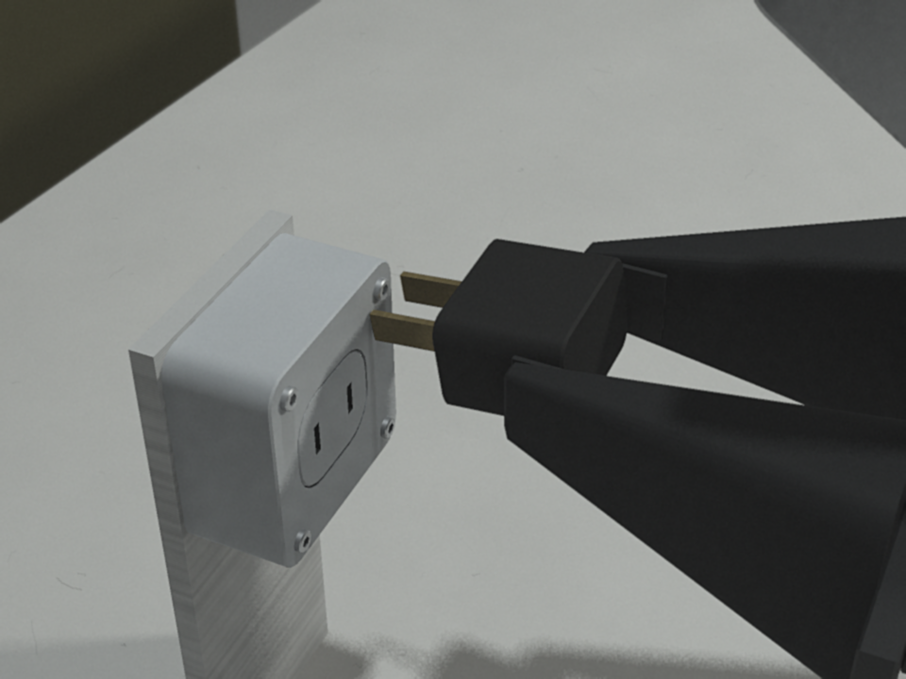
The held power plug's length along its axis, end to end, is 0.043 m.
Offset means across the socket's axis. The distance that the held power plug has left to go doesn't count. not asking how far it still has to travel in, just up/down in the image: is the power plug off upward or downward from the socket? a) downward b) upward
b
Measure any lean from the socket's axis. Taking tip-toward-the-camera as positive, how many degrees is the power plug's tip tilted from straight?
-4.8 degrees
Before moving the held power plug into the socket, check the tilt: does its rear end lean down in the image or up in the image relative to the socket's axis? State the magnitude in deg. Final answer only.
Up, 4.3°
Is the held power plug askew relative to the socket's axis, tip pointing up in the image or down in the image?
Down
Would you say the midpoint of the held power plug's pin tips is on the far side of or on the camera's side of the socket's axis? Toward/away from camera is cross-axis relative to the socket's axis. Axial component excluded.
Far side
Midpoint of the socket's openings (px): (333, 418)
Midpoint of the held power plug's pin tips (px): (387, 305)
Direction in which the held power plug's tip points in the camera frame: [-0.90, -0.17, 0.41]
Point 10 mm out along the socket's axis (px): (381, 432)
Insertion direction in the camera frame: [-0.91, -0.26, 0.33]
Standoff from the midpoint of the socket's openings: 0.5 mm
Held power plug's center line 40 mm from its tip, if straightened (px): (582, 358)
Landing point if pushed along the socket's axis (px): (385, 304)
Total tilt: 6.5°
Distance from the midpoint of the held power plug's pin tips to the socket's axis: 24.9 mm
